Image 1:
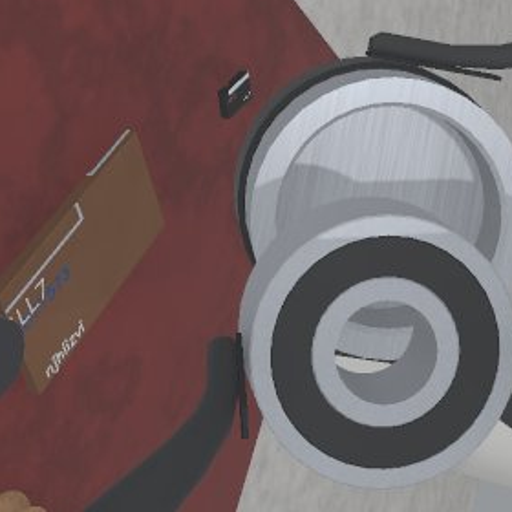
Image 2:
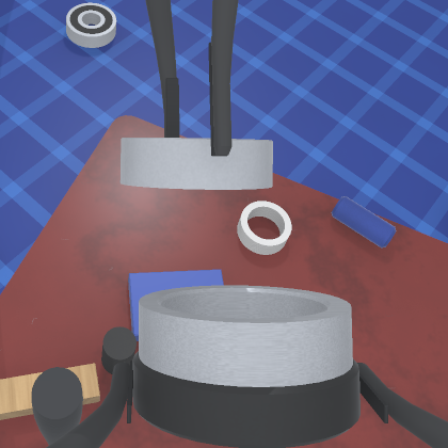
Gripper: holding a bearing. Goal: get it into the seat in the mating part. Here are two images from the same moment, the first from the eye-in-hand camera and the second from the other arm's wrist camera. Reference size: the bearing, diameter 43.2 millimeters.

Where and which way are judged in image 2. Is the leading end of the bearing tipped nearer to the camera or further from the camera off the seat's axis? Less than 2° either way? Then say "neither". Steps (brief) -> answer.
If it were straight, the bearing would be seen about 90° from end-on
It's seen about 87° from end-on
Its back end leans 90 - 87 = 3° nearer to the camera, so its leading end points further from the camera
Answer: further
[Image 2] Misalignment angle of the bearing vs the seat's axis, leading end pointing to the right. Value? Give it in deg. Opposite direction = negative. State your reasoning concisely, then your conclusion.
Leading end at (195, 184)
10 mm back along its center line: (196, 149)
If it were straight, that would be at (195, 149)
The difference has a component of 0.9 px to the right
At about 3.49 px/mm, that's 0.9 / 3.49 = 0.3 mm
Its back end leans asin(0.3 / 10) = 2° that way, so its leading end points to the left
Answer: -2
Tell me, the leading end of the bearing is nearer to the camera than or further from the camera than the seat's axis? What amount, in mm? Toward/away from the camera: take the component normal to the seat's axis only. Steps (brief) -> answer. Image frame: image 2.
Image 2: leading end at (195, 184), seat at (242, 301)
Image 1: leading end at (365, 324), seat at (391, 219)
Let g be the gap along the axis, d the offset away from image 2's camera, and s the offset to the right in image 2
s ≈ -12.6 mm
In image 2 it looks 32.0 mm out along the axis: 0.99 g + 0.17 d + 0.01 s = 32.0
In image 1 it looks 10.4 mm out along the axis: 0.31 g - 0.79 d - 0.52 s = 10.4
Solving: g = 31.2 mm, d = 7.4 mm
Answer: further, 7.4 mm
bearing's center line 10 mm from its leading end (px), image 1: (381, 345)
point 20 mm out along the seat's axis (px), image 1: (415, 247)
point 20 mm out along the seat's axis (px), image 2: (241, 225)
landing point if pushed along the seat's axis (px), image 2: (196, 295)
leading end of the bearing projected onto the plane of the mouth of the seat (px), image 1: (336, 269)
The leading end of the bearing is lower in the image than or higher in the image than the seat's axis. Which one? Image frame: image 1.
lower
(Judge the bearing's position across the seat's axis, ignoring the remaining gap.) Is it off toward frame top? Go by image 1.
No
